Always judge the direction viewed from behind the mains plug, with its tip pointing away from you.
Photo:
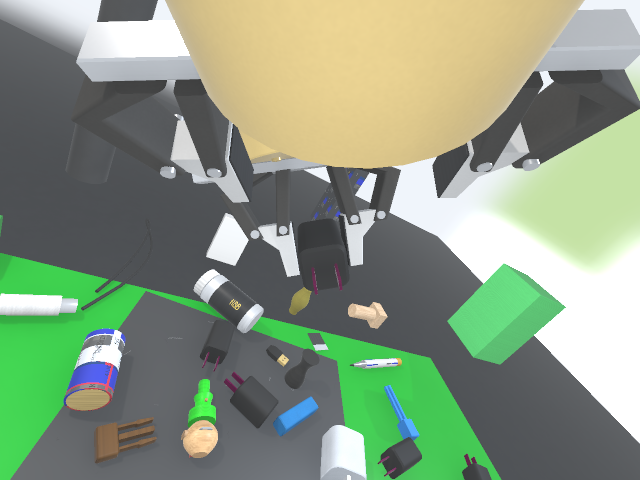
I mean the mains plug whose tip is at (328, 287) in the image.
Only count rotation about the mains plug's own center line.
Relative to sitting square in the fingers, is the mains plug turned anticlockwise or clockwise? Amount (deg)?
clockwise, 2 degrees
